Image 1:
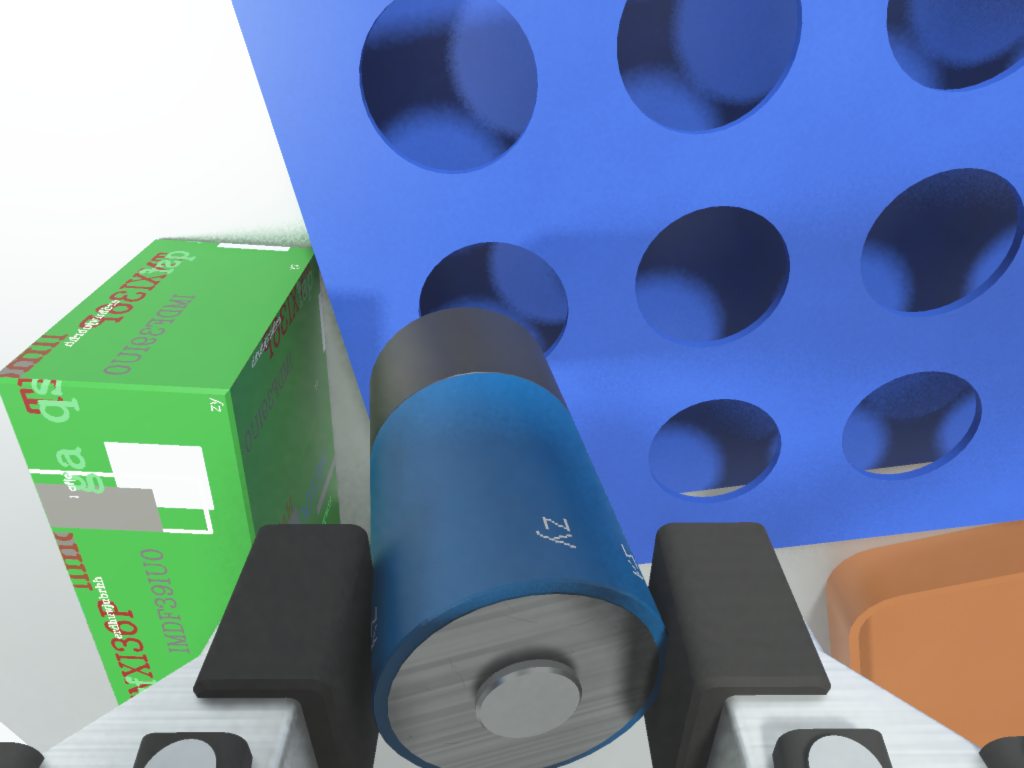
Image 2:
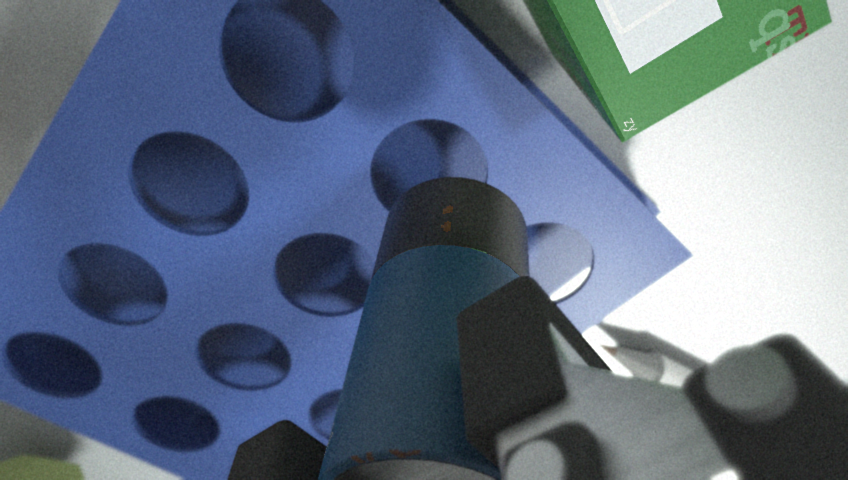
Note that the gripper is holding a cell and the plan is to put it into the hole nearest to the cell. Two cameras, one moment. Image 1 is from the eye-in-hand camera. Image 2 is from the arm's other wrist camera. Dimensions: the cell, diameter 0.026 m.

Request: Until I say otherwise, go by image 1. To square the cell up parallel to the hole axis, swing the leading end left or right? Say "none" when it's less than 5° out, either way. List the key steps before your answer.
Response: Leading end at [460, 387]
50 mm back along its center line: [527, 692]
If it were straight, that would be at [425, 708]
The difference has a component of 100.1 px right
At about 11.79 px/mm, that's 100.1 / 11.79 = 8.5 mm
Its rear end leans asin(8.5 / 50) = 10° that way, so its leading end points left
=> Right
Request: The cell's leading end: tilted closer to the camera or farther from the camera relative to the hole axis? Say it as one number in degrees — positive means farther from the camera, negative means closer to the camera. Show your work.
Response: If it were straight, the cell would be seen about 33° from end-on
It's seen about 32° from end-on
Its rear end leans 33 - 32 = 1° closer to the camera, so its leading end points farther from the camera
=> 1
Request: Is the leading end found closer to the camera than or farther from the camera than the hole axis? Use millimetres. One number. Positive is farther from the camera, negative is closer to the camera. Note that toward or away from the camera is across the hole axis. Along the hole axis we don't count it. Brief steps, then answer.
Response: Image 1: leading end at [460, 387], hole at [493, 312]
Image 2: leading end at [455, 234], hole at [429, 175]
Let g be the gap along the axis, d the offset away from image 1's camera, and s the offset to the right in image 1
s ≈ -4.3 mm
In image 1 it looks 11.0 mm out along the axis: 0.45 g + 0.89 d + 0.03 s = 11.0
In image 2 it looks 11.1 mm out along the axis: 0.45 g - 0.77 d + 0.45 s = 11.1
Solving: g = 27.0 mm, d = -1.1 mm
=> -1.1
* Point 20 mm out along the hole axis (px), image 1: [491, 371]
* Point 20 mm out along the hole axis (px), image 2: [431, 221]
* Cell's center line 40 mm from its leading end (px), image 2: [435, 432]
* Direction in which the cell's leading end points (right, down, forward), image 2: [0.11, -0.64, 0.76]
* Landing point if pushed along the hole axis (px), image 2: [448, 169]
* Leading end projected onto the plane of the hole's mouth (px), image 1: [469, 304]
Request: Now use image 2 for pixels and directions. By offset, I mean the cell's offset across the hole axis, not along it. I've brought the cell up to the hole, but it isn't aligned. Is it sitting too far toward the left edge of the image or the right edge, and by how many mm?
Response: The right edge, 4.4 mm
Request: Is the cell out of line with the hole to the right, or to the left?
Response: right
